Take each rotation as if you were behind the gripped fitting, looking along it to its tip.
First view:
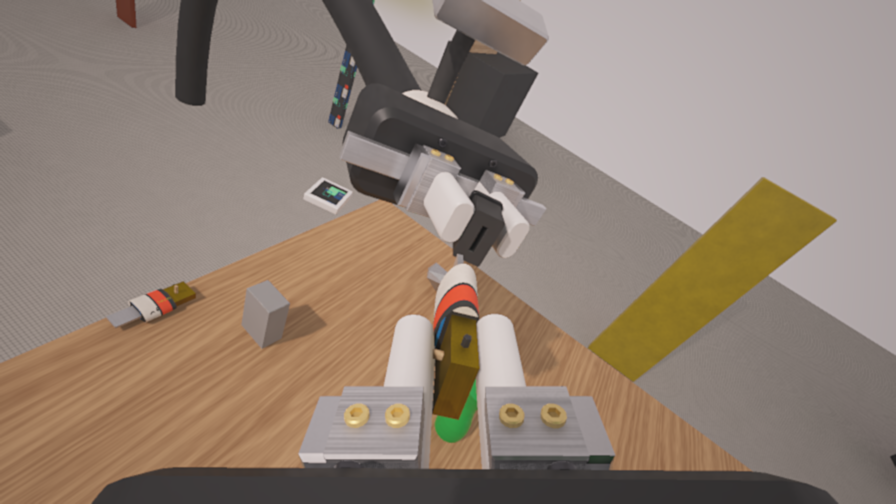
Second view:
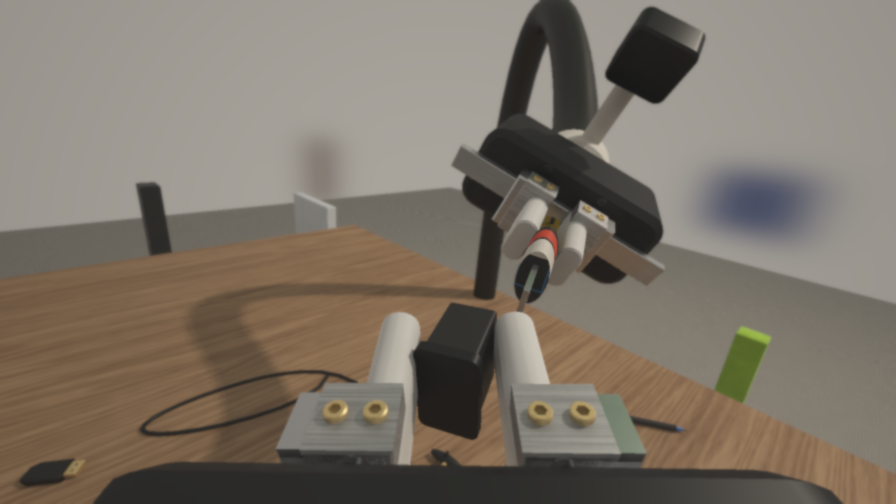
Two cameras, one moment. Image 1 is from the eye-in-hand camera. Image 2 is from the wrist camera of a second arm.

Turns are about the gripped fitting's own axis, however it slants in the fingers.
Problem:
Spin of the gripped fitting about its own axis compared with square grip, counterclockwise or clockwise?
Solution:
clockwise
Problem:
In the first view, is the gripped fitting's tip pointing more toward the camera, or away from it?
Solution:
away
